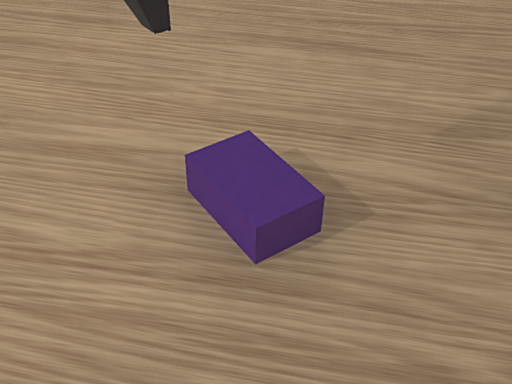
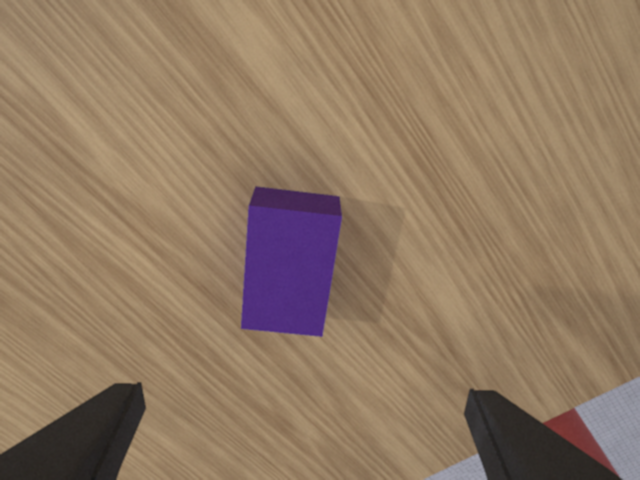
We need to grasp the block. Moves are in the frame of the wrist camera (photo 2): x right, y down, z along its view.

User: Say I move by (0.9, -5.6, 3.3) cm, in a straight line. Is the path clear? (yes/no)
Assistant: yes
